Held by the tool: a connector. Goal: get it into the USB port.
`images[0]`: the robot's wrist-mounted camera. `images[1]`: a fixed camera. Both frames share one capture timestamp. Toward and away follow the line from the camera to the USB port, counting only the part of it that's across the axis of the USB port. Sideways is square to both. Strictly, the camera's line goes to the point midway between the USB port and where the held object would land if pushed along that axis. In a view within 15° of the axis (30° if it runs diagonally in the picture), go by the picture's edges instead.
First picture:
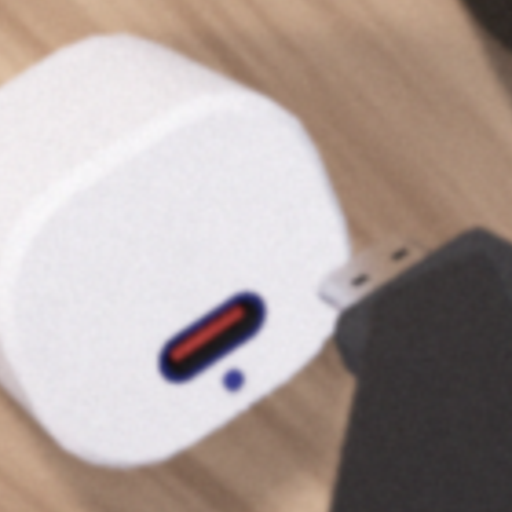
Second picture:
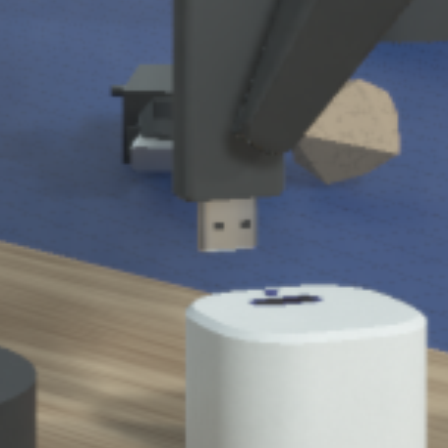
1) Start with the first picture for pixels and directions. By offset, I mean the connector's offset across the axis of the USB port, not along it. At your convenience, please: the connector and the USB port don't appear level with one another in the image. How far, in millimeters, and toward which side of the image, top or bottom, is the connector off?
Toward the top, 11 mm

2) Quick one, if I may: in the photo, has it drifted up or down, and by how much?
Up, 11 mm

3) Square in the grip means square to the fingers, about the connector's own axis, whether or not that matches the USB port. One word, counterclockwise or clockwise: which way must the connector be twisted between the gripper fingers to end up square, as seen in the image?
counterclockwise

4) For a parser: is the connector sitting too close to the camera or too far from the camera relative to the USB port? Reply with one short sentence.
It is too far from the camera.

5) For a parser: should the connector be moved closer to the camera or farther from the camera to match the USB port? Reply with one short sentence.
It should be moved closer to the camera.

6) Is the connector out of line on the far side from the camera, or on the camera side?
On the far side from the camera, 1 mm.
